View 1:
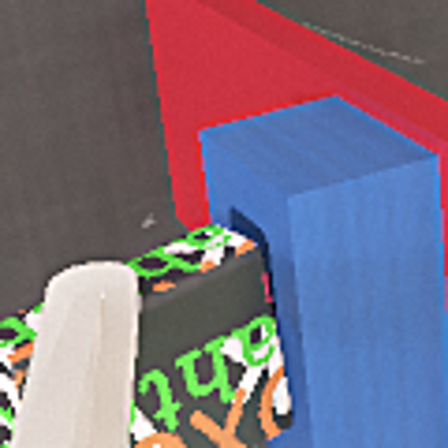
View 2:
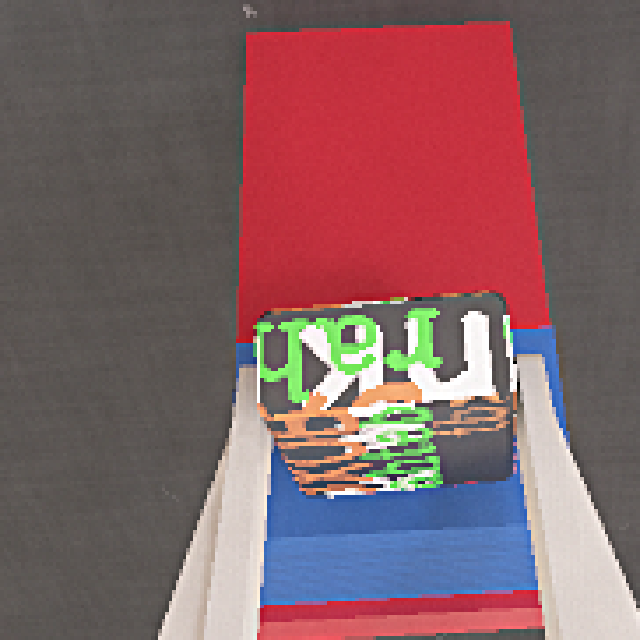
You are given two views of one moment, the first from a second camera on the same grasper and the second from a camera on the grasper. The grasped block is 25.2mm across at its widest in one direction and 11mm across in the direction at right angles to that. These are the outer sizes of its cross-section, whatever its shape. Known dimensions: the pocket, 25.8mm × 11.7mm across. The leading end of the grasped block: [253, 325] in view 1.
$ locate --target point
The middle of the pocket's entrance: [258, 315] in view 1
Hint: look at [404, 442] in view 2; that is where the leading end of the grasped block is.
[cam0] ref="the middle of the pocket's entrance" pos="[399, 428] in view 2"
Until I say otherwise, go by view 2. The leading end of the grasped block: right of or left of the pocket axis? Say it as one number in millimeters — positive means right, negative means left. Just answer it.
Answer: +0.5

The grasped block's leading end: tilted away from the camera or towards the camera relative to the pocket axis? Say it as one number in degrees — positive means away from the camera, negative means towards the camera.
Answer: +13

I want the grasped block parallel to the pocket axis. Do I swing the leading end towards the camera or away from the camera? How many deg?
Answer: 13° towards

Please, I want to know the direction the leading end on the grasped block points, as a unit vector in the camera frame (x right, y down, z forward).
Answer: [0.05, 0.50, 0.87]

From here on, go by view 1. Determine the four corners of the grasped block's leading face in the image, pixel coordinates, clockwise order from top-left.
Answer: [210, 223], [261, 245], [294, 426], [245, 397]

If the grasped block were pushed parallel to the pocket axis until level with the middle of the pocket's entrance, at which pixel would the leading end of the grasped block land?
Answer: [268, 321]

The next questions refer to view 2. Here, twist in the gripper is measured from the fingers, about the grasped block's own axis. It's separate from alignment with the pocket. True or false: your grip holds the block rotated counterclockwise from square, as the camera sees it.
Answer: True

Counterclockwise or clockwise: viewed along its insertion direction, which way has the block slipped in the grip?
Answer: It has slipped counterclockwise in the grip.

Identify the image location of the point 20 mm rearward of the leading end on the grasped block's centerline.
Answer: [392, 391]

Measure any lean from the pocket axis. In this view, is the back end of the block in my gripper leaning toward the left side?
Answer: Yes

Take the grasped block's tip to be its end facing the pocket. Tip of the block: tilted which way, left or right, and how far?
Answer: 3° to the right

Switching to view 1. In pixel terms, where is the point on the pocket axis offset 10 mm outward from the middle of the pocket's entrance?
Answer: [182, 338]

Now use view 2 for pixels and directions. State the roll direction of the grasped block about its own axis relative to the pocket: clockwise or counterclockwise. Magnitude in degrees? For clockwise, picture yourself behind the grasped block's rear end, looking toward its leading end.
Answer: 1° counterclockwise

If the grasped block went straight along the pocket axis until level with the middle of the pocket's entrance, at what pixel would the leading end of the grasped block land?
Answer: [405, 450]

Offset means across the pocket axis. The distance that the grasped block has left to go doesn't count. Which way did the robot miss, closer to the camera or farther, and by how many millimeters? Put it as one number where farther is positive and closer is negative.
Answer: -2.8 mm

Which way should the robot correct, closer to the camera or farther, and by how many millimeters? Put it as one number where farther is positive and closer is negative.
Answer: +2.8 mm

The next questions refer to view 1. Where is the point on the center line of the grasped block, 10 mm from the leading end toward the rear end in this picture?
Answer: [184, 360]

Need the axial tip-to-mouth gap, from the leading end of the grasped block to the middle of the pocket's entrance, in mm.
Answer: 2.0

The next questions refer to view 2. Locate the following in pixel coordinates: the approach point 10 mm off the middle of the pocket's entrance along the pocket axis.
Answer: [398, 385]
